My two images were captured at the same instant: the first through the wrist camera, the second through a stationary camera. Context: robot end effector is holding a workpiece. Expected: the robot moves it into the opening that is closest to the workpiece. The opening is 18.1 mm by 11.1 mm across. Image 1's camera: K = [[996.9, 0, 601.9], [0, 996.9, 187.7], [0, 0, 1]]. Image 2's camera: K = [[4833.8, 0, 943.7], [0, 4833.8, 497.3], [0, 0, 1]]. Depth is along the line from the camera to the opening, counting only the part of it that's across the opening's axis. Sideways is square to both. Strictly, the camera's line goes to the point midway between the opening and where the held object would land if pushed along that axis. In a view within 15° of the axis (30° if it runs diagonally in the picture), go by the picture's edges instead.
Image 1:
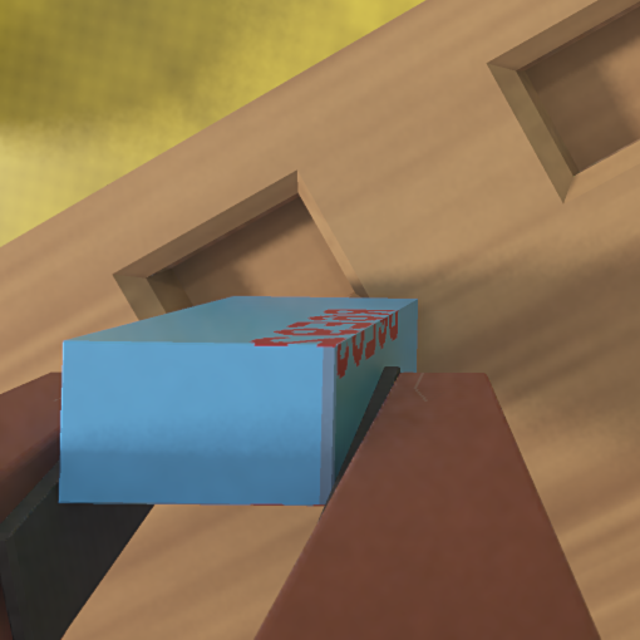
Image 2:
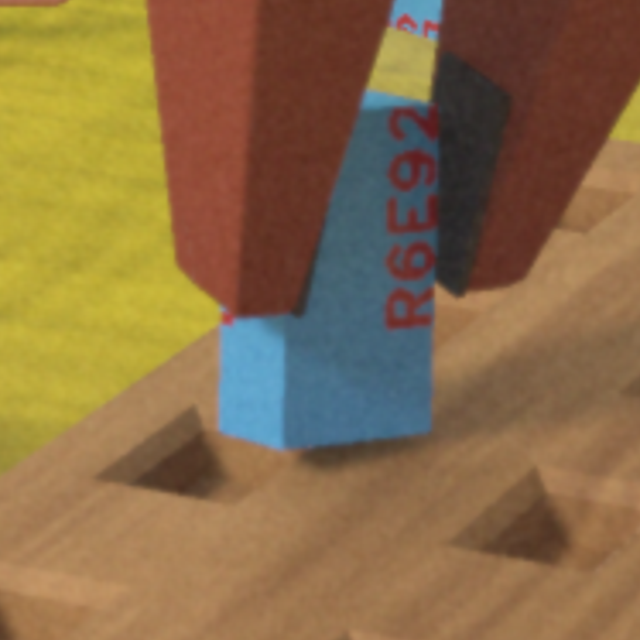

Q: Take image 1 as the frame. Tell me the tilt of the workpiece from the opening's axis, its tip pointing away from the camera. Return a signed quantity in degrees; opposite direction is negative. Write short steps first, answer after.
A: Tip at [325, 351]
30 mm back along its center line: [205, 419]
If it were straight, that would be at [154, 483]
The difference has a component of 73.5 px towards the camera
At about 14.32 px/mm, that's 73.5 / 14.32 = 5.1 mm
Its rear end leans asin(5.1 / 30) = 10° that way, so its tip points away from the camera
=> 10
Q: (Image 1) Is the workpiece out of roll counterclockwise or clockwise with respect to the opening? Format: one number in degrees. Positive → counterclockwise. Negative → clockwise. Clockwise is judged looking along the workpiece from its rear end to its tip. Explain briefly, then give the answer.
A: Across its tip, its midline runs from [324, 405] to [327, 297]
Matched to the opening, that would run from [351, 398] to [300, 303]
So it's rolled about 29° clockwise
=> -29
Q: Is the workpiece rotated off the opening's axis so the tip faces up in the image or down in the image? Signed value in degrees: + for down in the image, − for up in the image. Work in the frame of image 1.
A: 3
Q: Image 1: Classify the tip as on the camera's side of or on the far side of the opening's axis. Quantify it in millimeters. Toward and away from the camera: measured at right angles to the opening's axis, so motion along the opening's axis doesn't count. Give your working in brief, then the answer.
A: Image 1: tip at [325, 351], opening at [241, 289]
Image 2: tip at [325, 432], opening at [215, 453]
Let g be the gap along the axis, d the offset away from image 1's camera, and s the offset downward in image 1
s ≈ 9.2 mm
In image 1 it looks -4.1 mm out along the axis: 0.47 g + 0.88 d - 0.08 s = -4.1
In image 2 it looks 2.0 mm out along the axis: 0.93 g - 0.34 d - 0.15 s = 2.0
Solving: g = 1.9 mm, d = -4.8 mm
=> Camera's side, 4.8 mm
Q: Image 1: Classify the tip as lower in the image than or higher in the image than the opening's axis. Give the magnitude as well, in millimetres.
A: Lower, 9.2 mm
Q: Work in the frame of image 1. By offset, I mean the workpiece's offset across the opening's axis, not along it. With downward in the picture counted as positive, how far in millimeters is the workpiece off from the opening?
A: +9.2 mm
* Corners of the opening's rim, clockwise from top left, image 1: [135, 281], [290, 194], [349, 297], [193, 381]
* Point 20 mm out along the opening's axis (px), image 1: [122, 348]
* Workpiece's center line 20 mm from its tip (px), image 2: [329, 222]
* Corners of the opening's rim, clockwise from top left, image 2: [116, 475], [204, 411], [310, 431], [226, 496]
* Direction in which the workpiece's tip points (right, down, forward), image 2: [-0.05, 0.98, 0.20]
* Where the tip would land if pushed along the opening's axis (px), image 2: [325, 450]
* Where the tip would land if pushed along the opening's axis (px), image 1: [332, 345]
